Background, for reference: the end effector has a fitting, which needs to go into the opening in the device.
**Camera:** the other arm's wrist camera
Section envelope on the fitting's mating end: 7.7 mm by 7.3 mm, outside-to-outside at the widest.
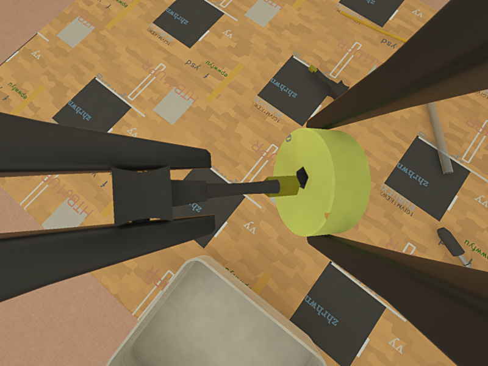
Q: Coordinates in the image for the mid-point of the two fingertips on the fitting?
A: (212, 191)
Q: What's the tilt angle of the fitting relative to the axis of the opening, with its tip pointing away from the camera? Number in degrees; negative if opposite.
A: -0.4
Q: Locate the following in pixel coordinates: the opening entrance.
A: (301, 178)
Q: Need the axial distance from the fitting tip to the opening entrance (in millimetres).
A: 7
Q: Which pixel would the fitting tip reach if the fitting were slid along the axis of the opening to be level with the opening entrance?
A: (309, 185)
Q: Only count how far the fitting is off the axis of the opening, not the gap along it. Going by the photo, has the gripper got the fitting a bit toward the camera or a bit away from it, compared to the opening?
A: A bit toward the camera, 6 mm.
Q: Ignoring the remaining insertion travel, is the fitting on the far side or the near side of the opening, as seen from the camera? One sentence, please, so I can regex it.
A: It is on the near side.
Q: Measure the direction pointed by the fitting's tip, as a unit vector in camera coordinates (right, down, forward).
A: [0.94, -0.05, 0.34]
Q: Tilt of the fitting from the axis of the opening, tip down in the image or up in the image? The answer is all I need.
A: Up
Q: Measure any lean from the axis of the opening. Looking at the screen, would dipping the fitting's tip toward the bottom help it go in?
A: Yes
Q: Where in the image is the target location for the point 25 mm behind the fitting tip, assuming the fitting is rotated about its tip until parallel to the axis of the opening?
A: (234, 186)
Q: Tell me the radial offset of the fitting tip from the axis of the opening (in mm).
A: 7
